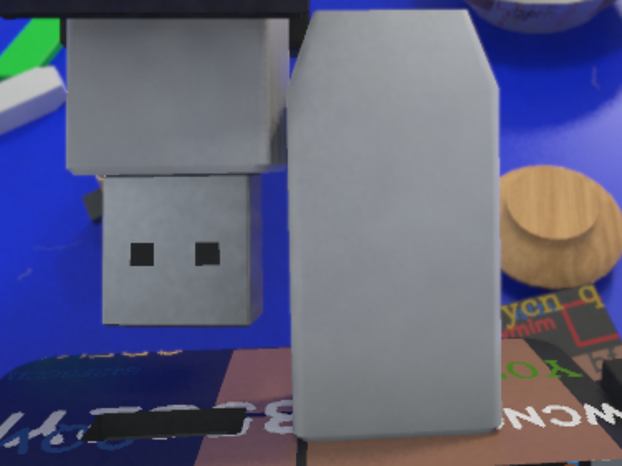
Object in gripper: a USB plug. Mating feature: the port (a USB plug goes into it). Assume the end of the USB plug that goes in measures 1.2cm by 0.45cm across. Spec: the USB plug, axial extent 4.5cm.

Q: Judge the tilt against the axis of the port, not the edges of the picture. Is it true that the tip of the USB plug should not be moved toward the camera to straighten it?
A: Yes
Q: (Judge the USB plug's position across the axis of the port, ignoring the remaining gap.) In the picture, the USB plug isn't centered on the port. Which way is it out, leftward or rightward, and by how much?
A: Rightward, 1.5 mm
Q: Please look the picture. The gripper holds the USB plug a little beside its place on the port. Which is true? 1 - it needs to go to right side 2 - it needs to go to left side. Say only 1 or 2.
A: 2
